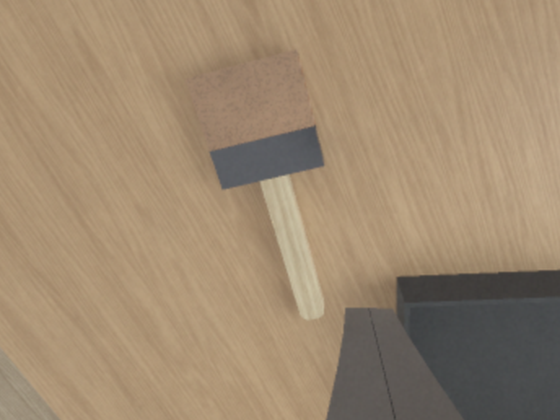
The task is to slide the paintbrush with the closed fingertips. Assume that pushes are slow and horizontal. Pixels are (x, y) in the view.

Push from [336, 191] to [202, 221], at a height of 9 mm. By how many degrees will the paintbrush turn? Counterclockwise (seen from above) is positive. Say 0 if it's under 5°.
-47
